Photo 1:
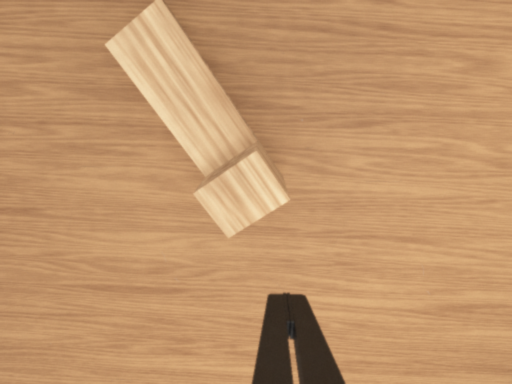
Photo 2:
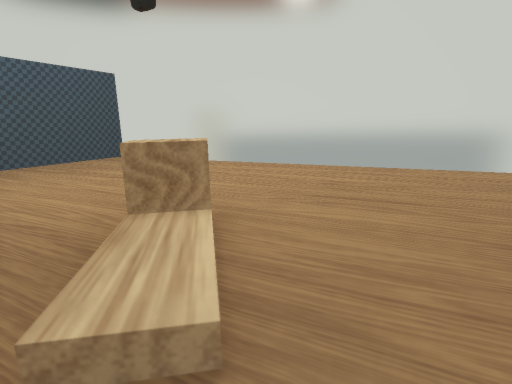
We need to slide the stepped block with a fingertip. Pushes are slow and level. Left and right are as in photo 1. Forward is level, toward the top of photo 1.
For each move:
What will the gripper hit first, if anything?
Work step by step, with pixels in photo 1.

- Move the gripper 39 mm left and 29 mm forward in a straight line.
Path of the gripper's tip: (285, 300) to (187, 237)
Height above the table: 156 mm to 156 mm
Nothing is in the way.
Answer: Nothing
